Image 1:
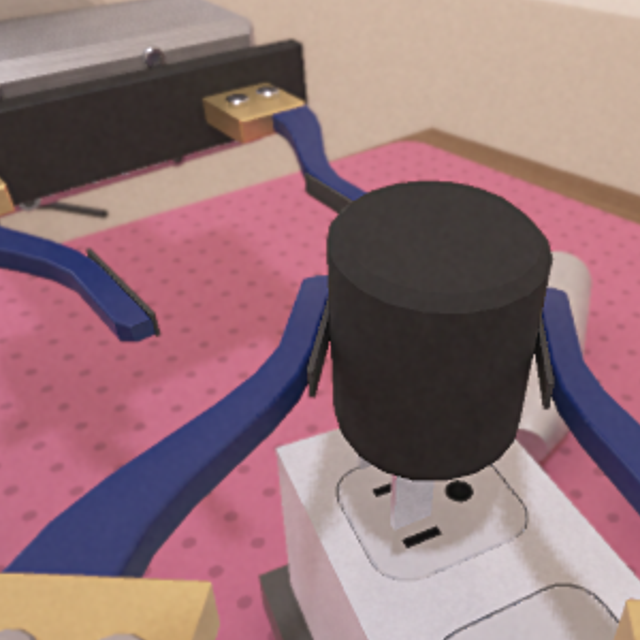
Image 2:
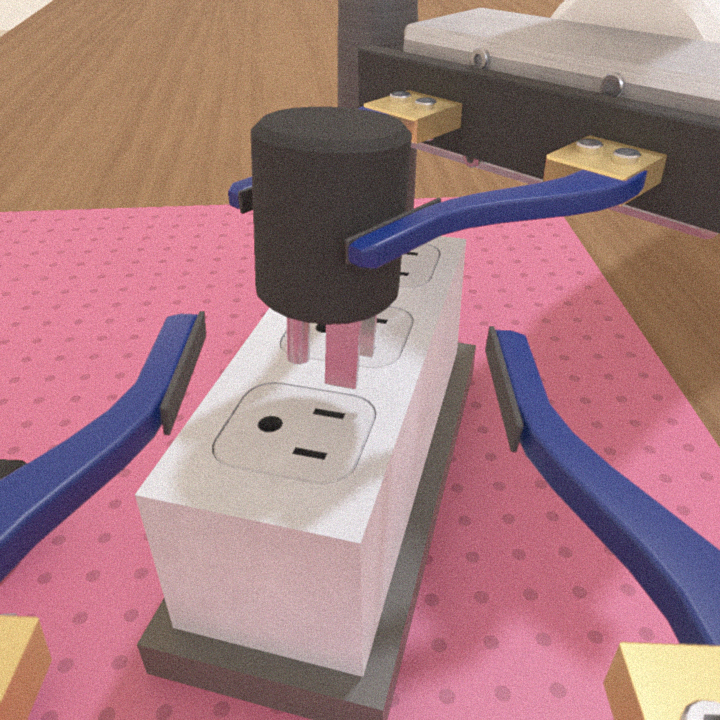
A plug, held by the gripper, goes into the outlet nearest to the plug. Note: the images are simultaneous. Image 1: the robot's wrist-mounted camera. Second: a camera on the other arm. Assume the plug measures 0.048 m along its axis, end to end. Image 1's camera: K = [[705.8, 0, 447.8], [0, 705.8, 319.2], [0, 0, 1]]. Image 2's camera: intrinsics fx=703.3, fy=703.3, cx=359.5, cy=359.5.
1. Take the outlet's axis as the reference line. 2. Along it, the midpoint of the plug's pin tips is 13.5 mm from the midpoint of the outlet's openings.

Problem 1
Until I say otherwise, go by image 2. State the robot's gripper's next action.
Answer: Tilt the plug's tail end 4° left and 5° closer to the camera, pivoting on its lower end. Shift the plug 7 mm left and 3 mm closer to the camera. Then push it straight in.
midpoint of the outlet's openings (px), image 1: x=431, y=501
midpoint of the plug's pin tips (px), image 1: x=421, y=478
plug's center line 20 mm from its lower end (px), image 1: x=428, y=392
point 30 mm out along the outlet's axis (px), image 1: x=438, y=371
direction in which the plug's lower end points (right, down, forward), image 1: [-0.07, 0.77, 0.64]
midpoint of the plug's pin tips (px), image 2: x=325, y=365
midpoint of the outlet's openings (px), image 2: x=296, y=428
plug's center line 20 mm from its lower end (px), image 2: x=328, y=274
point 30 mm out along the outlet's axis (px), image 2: x=285, y=306
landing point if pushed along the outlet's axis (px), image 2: x=328, y=416
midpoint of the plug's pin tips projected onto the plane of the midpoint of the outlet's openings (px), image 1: x=419, y=533
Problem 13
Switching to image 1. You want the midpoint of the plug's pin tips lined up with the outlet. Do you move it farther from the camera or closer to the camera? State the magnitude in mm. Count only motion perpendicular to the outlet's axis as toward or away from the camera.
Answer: 7 mm farther
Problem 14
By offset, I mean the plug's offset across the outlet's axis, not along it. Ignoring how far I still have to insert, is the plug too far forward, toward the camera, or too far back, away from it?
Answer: It's too far forward.
